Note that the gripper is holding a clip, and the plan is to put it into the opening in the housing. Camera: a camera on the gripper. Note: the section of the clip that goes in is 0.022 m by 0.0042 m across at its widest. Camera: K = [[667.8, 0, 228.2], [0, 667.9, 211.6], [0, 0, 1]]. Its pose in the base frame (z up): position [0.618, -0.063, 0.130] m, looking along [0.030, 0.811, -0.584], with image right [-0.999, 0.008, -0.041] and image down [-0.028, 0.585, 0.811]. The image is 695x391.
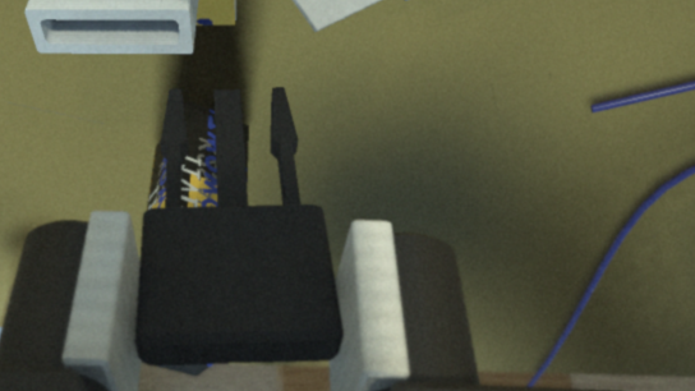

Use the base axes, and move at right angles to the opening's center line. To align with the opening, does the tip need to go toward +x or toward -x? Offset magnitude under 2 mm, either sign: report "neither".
+x
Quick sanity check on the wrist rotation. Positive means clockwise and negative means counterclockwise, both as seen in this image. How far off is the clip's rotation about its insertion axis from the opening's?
2°
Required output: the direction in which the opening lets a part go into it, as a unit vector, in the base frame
[0.00, 0.00, -1.00]
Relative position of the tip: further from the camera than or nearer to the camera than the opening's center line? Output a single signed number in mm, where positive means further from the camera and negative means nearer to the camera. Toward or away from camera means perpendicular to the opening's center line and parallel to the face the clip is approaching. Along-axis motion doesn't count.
+6
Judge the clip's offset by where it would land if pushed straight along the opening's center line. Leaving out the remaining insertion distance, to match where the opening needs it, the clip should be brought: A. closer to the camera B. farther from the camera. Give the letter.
A
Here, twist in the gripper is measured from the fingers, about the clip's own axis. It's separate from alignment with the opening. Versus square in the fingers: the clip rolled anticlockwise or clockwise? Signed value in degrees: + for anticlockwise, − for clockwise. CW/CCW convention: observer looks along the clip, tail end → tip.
0
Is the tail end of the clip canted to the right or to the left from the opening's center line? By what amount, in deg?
3 degrees right
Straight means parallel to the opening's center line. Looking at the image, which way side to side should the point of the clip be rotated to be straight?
Right
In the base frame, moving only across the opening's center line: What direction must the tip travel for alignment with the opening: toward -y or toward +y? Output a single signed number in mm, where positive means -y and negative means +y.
+10
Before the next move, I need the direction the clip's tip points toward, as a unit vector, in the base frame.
[0.08, 0.08, -0.99]
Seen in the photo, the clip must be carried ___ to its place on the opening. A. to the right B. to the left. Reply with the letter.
B
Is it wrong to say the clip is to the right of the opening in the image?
No
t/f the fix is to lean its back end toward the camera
false
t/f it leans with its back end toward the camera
true
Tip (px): (227, 97)
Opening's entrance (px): (110, 32)
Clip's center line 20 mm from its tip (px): (231, 182)
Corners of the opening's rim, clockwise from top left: (38, 19), (178, 19), (180, 44), (46, 44)
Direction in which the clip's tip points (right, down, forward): [-0.03, -0.76, 0.65]
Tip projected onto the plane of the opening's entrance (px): (228, 78)
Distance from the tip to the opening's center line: 22 mm
